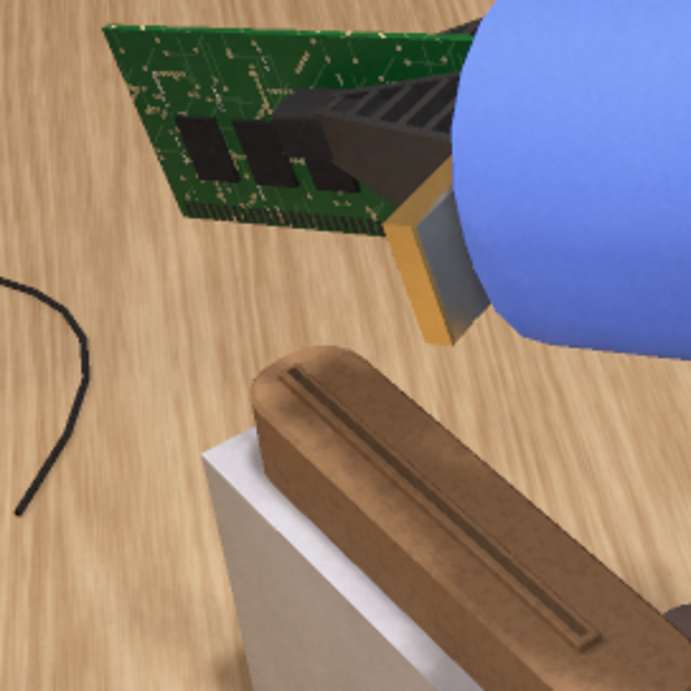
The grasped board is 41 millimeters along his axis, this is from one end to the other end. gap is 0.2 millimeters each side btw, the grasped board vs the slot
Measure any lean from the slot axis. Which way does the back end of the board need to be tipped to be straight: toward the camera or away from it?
The back end needs to be tipped toward the camera.

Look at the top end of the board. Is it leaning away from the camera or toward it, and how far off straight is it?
Away from the camera, 6.7 degrees

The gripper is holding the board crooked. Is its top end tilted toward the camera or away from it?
away

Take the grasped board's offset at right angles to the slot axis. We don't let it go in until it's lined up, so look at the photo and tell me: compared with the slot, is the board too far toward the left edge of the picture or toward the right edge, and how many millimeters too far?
Toward the left edge, 3.3 mm

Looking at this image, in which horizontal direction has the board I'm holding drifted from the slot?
To the left.

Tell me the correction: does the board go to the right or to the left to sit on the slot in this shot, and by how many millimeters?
To the right, 3.3 millimeters

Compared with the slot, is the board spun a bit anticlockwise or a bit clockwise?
anticlockwise

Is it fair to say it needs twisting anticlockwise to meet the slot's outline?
No

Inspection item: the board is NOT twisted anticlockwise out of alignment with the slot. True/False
False

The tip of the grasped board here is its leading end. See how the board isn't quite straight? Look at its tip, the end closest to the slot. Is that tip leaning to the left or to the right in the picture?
Right

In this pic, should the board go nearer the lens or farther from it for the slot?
Nearer

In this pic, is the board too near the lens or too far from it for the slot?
Too far

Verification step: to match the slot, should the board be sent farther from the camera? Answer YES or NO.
NO
